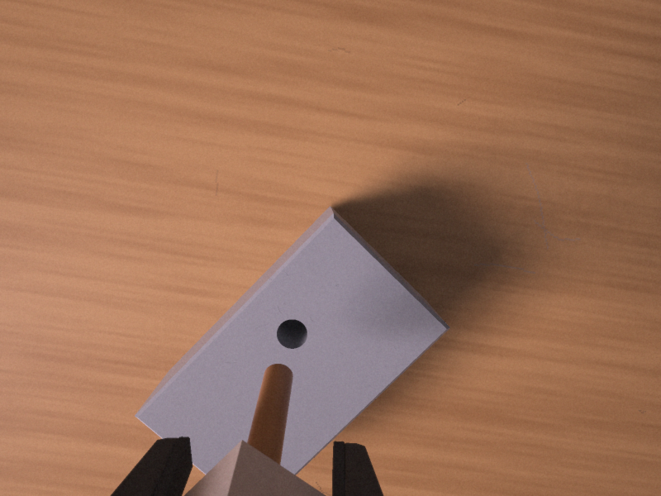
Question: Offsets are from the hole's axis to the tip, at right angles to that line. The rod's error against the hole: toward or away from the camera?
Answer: Away
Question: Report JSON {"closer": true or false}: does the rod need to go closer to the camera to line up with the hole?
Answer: {"closer": true}
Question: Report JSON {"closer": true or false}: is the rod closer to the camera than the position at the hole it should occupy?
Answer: {"closer": false}
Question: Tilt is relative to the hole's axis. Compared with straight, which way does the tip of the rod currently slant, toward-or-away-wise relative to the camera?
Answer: Toward the camera
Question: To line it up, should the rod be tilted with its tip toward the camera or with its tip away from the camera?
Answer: Tilt it 11.4° with its tip away from the camera.
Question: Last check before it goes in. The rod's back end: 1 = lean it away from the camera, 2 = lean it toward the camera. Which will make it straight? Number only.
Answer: 2
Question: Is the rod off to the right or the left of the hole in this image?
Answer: The left
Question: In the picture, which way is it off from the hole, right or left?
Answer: left
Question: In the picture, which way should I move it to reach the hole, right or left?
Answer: right
